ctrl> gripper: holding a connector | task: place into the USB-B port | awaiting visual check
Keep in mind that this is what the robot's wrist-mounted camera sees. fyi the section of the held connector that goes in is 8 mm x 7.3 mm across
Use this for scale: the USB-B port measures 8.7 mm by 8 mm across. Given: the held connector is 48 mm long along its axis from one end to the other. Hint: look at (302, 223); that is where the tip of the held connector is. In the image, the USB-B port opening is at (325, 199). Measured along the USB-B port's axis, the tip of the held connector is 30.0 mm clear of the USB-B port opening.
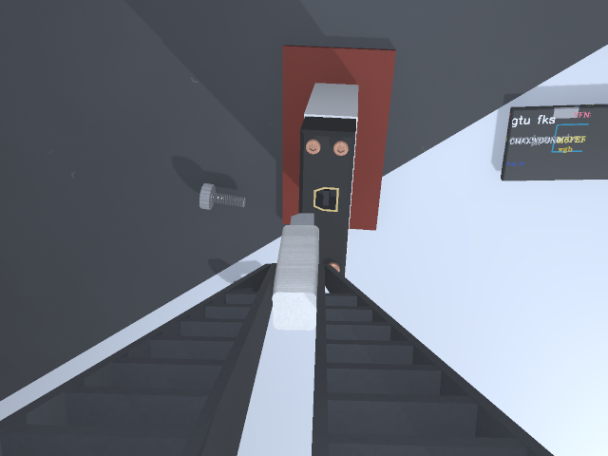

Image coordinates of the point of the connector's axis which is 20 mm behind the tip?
(299, 254)

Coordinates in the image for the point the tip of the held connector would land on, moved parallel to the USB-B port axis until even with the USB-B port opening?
(310, 186)

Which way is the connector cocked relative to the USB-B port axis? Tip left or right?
Left

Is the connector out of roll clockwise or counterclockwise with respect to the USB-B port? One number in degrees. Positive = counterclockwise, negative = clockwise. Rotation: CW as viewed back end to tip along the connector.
2

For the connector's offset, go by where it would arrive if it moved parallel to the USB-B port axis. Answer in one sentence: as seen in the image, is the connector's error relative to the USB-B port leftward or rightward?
Its error is leftward.

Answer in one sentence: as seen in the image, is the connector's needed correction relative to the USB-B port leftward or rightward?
Its needed correction is rightward.

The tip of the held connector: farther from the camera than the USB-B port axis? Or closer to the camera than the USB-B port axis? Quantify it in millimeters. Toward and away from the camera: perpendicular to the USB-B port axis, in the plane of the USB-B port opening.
4.4 mm closer

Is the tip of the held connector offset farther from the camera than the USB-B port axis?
No

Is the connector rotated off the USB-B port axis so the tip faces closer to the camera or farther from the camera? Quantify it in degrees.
3° farther
